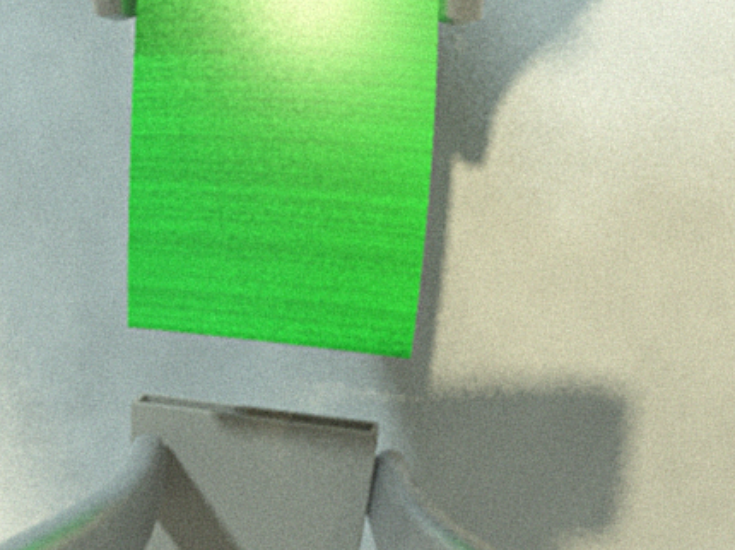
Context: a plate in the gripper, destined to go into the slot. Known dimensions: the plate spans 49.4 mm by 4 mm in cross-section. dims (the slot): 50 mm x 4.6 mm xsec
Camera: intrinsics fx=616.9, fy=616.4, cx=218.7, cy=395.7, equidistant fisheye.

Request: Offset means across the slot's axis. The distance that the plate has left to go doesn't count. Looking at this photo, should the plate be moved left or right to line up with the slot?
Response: It should be moved left.
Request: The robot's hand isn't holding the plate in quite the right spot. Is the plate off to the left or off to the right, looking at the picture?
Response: It's off to the right.
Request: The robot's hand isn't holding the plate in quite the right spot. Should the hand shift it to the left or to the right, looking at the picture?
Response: It should shift it to the left.
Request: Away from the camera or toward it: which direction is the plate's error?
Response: Toward the camera.
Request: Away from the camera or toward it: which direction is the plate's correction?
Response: Away from the camera.
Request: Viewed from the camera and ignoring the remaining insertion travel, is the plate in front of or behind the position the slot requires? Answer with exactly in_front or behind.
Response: in_front
